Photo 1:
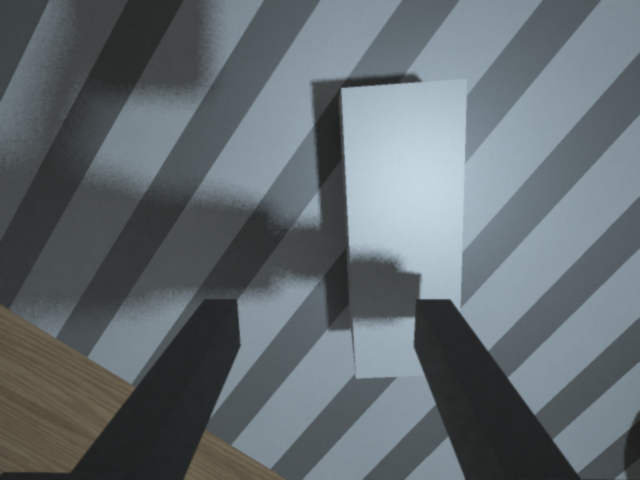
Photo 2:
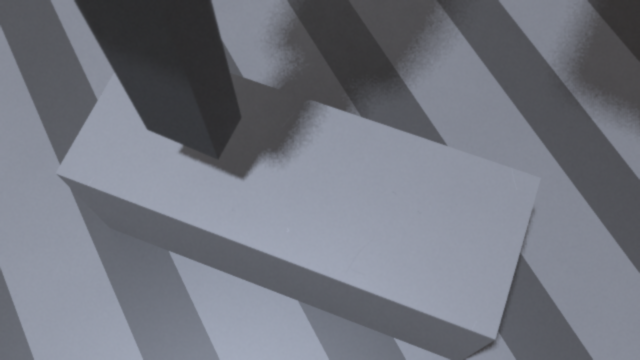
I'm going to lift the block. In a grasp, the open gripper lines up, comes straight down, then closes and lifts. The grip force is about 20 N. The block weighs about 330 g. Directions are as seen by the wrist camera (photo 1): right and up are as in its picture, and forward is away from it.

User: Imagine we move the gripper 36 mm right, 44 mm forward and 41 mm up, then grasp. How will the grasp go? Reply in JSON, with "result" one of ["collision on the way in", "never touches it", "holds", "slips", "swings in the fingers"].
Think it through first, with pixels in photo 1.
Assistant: Open fingertips: (325, 226) and (463, 225)
Their height above the table: 25 mm
Way in: clear.
The fingers overlap it by 29 mm from their tips.
Width at the pads: 51 mm
Once gripped, the pads press on it head-on.
Weight: about 330 g
Center of mass: (395, 230), 2 mm horizontally from the middle of where it's gripped
The pads can hold that.
Answer: {"result": "holds"}

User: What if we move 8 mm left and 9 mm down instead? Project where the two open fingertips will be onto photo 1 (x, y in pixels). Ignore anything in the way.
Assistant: (219, 343) and (394, 344)

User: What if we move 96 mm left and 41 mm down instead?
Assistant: (4, 422) and (177, 424)
